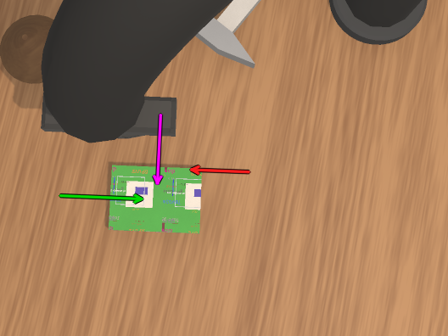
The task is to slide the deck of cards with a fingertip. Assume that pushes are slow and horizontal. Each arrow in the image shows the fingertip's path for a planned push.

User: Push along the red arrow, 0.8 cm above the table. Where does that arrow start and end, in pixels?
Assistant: From (248, 171) to (191, 169)

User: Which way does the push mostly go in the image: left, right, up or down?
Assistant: left

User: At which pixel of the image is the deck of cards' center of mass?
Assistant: (155, 199)

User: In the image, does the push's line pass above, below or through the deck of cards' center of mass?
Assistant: Above it

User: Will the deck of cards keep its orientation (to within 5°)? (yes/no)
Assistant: no
